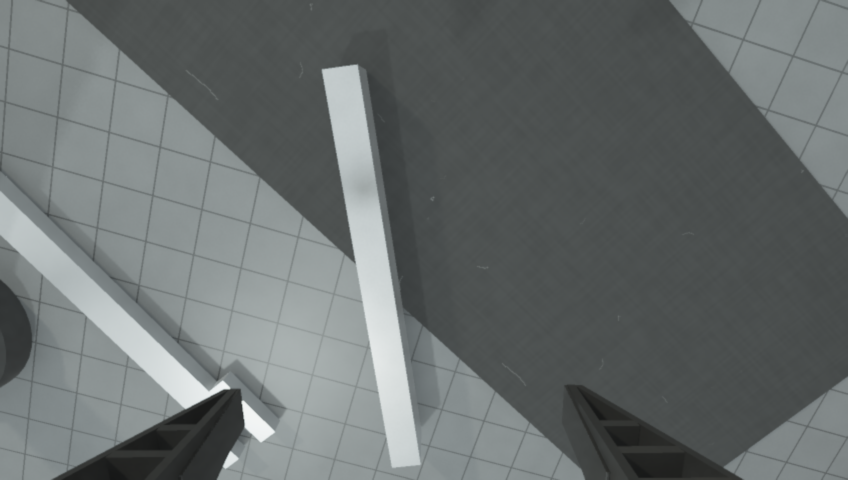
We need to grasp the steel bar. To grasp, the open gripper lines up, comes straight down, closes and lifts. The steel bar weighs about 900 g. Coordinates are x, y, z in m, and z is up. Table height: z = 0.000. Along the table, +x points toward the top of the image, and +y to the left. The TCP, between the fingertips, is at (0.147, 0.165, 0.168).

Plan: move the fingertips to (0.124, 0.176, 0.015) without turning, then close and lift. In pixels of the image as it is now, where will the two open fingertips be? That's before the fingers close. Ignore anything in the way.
(329, 279) and (466, 277)

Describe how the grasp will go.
It's held firmly, and lifts cleanly.

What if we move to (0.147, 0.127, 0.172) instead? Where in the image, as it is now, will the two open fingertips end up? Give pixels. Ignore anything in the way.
(400, 416) and (731, 413)

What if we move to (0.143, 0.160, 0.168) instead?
(262, 420) and (579, 417)
